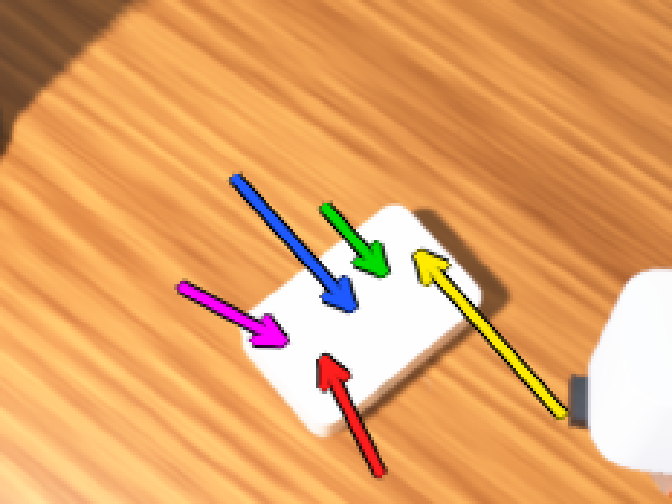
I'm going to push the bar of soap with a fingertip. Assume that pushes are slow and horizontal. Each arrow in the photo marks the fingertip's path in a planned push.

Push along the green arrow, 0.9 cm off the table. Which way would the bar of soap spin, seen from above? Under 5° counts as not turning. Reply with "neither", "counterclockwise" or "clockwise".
clockwise
